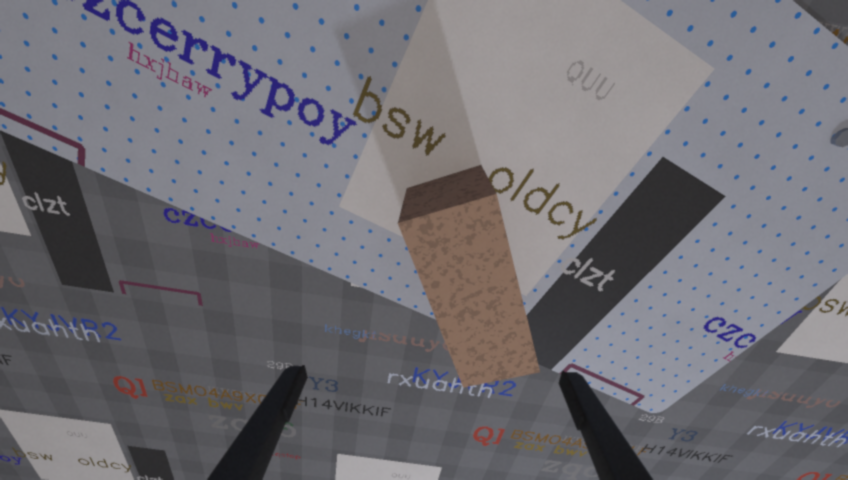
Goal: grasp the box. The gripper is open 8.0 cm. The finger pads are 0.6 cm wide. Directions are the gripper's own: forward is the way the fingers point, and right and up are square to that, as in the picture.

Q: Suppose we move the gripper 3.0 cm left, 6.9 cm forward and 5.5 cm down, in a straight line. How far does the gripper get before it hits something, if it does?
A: About 7.1 cm

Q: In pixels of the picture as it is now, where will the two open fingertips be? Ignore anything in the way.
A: [313, 341] and [449, 343]

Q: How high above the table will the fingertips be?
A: 3.2 cm
